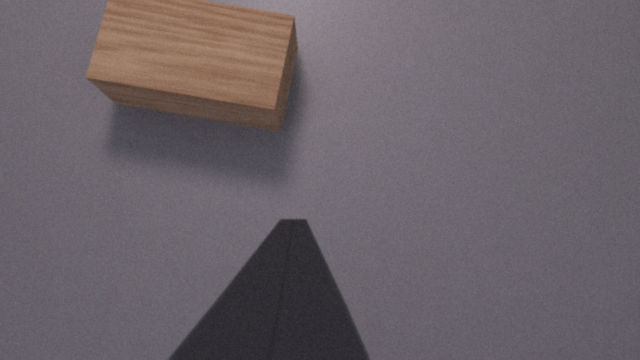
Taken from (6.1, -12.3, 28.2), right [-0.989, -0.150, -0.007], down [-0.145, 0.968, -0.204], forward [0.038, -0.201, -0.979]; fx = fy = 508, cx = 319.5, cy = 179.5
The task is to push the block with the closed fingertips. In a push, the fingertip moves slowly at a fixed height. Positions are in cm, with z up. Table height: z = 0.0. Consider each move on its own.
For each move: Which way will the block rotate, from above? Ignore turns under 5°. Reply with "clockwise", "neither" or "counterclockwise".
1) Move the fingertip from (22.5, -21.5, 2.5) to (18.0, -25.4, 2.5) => clockwise
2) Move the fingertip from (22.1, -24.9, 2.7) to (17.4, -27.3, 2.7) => clockwise
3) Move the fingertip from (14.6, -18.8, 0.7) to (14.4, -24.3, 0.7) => counterclockwise
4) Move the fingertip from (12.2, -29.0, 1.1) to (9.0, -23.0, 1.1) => clockwise
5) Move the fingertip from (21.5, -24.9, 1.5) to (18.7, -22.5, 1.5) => counterclockwise
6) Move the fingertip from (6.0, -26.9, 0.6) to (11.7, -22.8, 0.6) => clockwise
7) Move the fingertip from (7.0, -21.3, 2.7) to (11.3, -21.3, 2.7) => clockwise
